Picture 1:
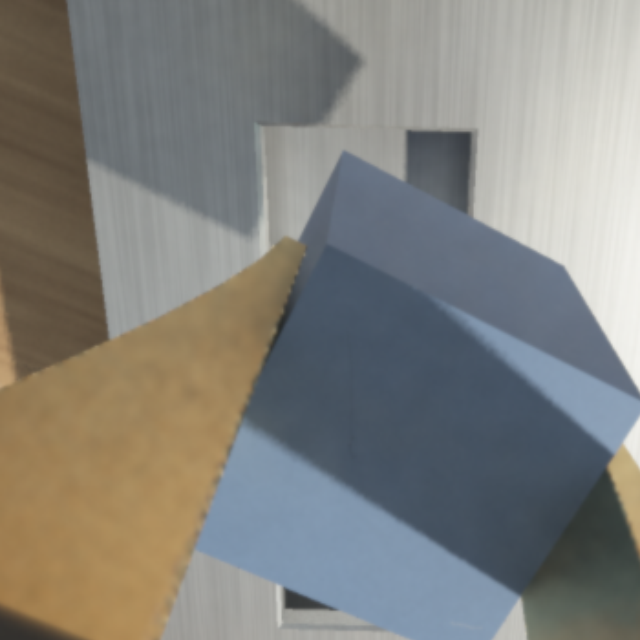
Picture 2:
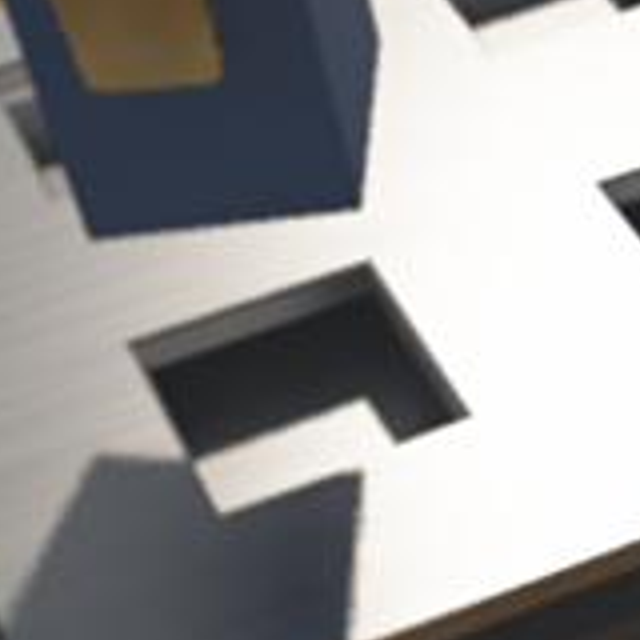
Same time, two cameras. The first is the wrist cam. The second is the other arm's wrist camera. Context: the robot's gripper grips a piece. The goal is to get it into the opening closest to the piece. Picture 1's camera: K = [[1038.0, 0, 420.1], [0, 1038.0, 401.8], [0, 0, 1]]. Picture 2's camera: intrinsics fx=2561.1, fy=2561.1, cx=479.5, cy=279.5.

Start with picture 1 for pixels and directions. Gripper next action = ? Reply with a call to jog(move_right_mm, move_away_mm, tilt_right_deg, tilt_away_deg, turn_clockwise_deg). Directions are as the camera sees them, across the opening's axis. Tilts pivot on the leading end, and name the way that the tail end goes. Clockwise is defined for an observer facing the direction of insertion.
jog(-5.4, 1.1, -2, 6, -26)
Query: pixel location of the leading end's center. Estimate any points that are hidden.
[398, 315]
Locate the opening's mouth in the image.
[365, 232]
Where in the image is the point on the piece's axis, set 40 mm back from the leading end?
[406, 462]
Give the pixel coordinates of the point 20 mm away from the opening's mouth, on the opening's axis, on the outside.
[358, 282]
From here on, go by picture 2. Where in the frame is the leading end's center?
[240, 138]
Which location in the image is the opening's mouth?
[297, 379]
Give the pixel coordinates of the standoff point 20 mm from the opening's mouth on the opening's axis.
[276, 247]
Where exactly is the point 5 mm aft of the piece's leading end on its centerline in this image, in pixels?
[229, 102]
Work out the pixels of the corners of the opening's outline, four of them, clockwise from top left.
[131, 343], [368, 261], [470, 416], [219, 508]
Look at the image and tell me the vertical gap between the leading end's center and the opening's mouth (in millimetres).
31.7 mm
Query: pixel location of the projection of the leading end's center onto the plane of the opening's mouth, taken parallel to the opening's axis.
[275, 352]
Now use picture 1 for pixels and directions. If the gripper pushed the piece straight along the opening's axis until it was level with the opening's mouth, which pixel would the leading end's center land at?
[402, 229]
